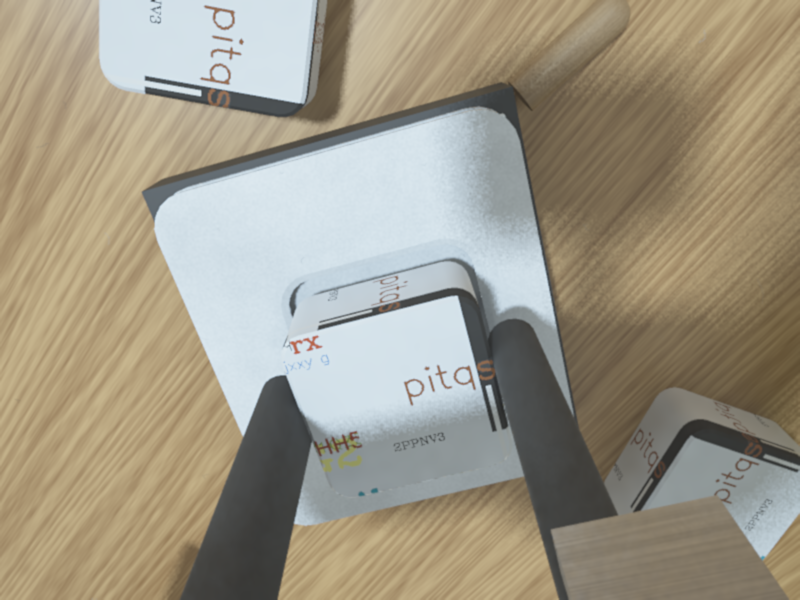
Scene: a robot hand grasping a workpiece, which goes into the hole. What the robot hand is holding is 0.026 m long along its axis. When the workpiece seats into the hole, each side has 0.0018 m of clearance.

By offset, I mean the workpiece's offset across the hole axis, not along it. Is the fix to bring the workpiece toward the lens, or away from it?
Toward the lens, 2 mm.
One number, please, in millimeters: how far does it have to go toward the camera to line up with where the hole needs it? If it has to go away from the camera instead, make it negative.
+2 mm
